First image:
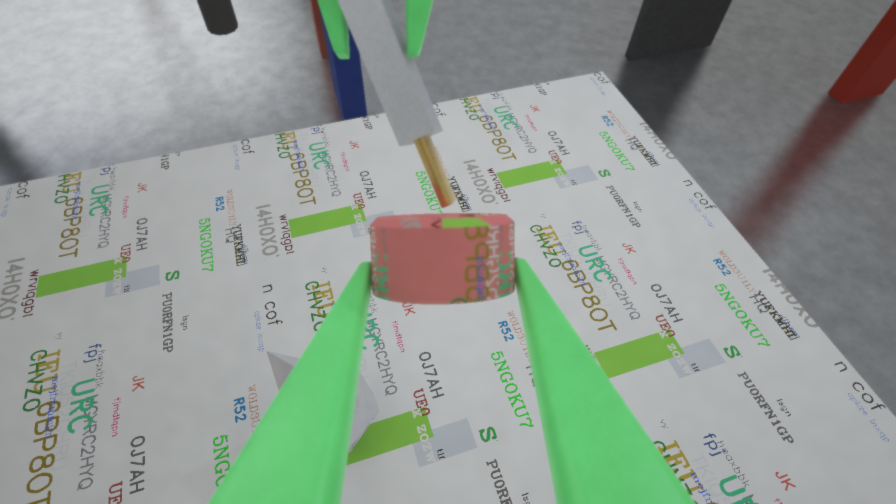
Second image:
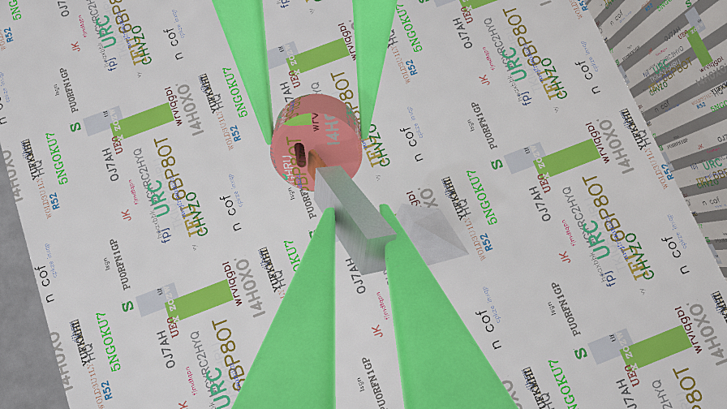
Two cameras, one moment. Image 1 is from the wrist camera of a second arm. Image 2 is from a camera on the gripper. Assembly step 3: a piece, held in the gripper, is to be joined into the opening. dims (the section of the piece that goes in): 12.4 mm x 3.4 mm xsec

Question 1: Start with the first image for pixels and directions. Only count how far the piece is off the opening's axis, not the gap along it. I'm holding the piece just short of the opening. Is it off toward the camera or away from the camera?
It's off away from the camera.

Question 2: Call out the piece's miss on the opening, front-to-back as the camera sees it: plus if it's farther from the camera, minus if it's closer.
+1.2 mm

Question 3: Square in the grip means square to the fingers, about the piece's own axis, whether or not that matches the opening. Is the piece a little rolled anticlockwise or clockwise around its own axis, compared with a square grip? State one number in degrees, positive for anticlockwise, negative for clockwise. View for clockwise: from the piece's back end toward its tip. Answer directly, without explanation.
-10

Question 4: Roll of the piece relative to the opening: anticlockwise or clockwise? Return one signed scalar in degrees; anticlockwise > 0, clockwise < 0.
-11

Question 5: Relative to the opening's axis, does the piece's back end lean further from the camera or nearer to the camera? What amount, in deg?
4° nearer

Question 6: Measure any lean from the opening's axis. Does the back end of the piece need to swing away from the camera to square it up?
Yes

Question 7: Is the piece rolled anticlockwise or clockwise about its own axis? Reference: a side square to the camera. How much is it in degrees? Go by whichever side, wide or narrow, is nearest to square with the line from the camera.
11° clockwise

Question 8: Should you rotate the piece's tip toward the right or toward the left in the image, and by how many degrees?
Toward the left, 21°

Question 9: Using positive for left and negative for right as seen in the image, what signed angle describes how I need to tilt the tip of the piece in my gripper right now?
21°

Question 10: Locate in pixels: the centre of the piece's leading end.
[449, 203]

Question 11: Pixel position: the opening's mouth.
[466, 215]

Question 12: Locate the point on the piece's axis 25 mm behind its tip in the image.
[416, 124]

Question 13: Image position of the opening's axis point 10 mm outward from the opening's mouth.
[466, 181]

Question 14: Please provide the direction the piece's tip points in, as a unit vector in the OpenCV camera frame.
[0.38, 0.91, 0.16]

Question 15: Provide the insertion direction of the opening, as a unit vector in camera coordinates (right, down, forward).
[0.02, 0.99, 0.12]

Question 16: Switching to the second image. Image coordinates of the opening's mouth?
[300, 155]

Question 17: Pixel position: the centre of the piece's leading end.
[311, 161]

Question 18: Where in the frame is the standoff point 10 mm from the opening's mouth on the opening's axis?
[298, 167]

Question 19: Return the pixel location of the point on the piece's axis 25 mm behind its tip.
[330, 187]

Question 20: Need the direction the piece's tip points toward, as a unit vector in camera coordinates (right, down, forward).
[-0.41, -0.52, 0.75]

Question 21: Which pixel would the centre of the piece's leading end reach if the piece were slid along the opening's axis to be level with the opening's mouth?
[311, 157]

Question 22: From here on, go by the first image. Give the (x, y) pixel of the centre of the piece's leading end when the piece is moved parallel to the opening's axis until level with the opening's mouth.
[449, 215]
